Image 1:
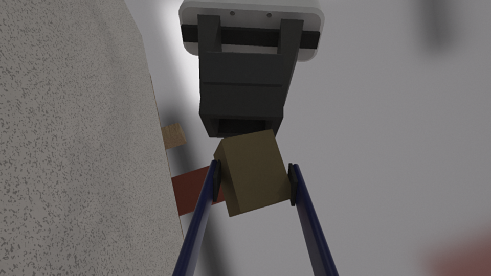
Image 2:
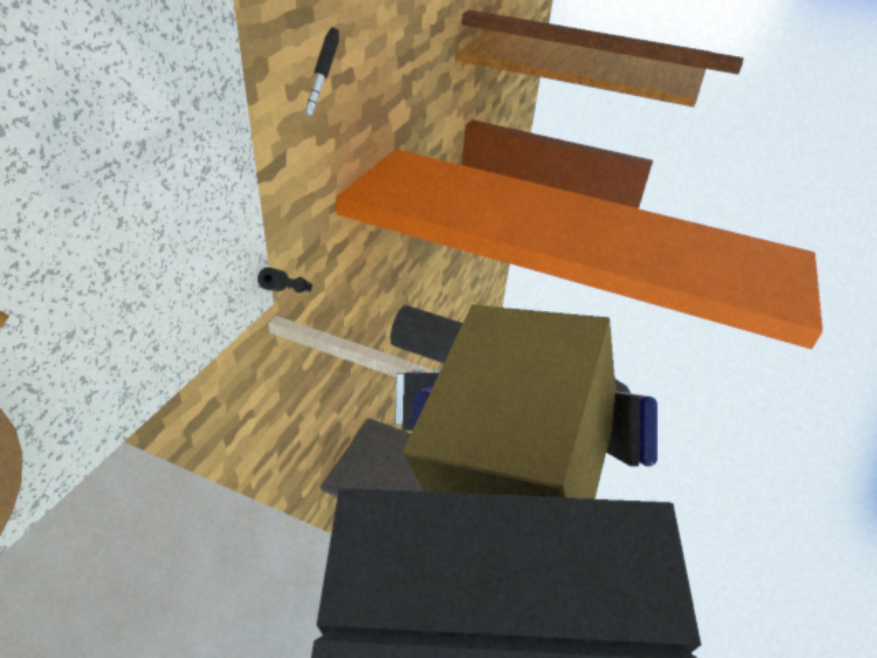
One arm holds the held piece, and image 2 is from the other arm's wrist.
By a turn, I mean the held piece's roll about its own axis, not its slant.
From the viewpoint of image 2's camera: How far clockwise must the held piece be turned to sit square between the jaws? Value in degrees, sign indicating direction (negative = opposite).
15
